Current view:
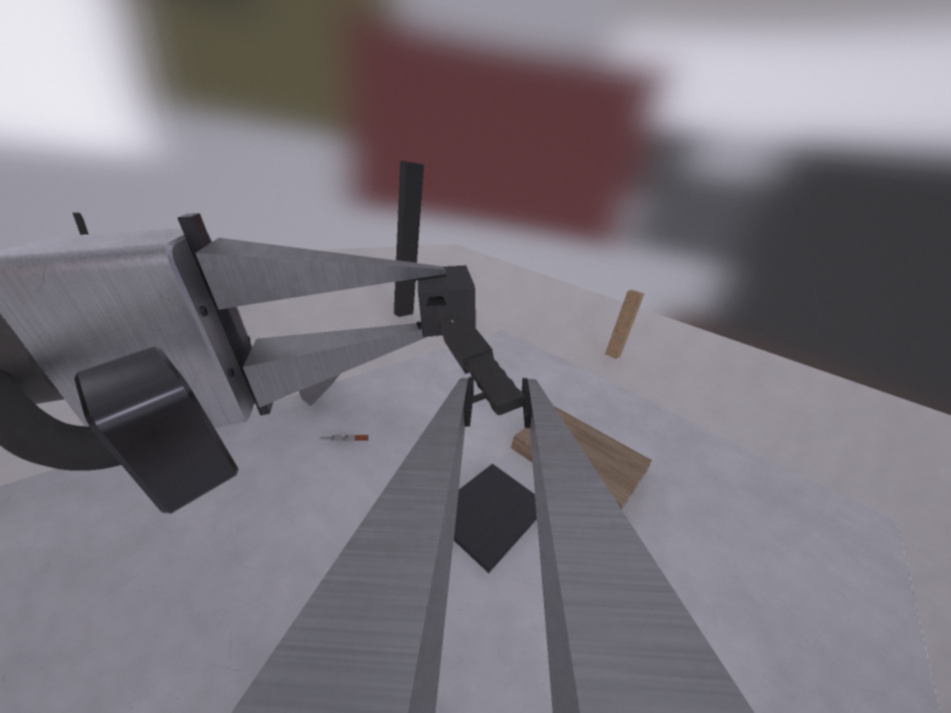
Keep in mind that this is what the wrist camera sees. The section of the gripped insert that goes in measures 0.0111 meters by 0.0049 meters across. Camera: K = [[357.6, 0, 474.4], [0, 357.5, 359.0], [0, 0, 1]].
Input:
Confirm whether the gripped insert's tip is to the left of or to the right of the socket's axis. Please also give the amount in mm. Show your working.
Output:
Tip at (443, 313), socket at (436, 301)
Gap along the axis ≈ 12.3 mm
Pushed straight in, it lands at (442, 304)
Its miss has a component of 5.8 px right
Scale that way ≈ 1.82 px/mm
Offset = 5.8 / 1.82 = 3.2 mm
So: Right, 3.2 mm

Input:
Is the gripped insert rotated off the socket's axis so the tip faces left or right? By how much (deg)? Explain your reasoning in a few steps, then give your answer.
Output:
Tip at (443, 313)
50 mm back along its center line: (475, 357)
If it were straight, that would be at (451, 361)
The difference has a component of 24.7 px right
At about 2.47 px/mm, that's 24.7 / 2.47 = 10.0 mm
Its tail end leans asin(10.0 / 50) = 12° that way, so its tip points left
So: Left, 12°

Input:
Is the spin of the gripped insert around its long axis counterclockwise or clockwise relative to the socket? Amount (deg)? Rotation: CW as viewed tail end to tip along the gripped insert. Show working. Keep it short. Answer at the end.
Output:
Across its tip, its midline runs from (434, 316) to (453, 310)
Matched to the socket, that would run from (434, 314) to (453, 311)
So it's rolled about 10° counterclockwise
So: Counterclockwise, 10°

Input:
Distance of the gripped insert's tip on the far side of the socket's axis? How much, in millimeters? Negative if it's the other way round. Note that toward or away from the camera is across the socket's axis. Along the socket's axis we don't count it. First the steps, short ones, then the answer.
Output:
Tip at (443, 313), socket at (436, 301)
Gap along the axis ≈ 12.3 mm
Pushed straight in, it lands at (442, 304)
Its miss has a component of 4.1 px to the far side
Scale that way ≈ 1.72 px/mm
Offset = 4.1 / 1.72 = 2.4 mm
So: 2.4

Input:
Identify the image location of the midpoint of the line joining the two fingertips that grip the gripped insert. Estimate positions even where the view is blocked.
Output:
(497, 384)

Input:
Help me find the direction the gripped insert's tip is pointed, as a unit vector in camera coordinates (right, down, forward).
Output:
[-0.33, -0.47, 0.82]
